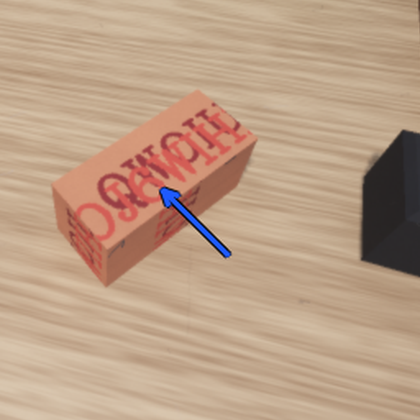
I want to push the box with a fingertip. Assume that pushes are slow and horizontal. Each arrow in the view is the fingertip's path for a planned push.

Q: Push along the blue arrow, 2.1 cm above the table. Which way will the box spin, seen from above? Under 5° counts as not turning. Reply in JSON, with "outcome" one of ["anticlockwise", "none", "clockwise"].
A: {"outcome": "none"}
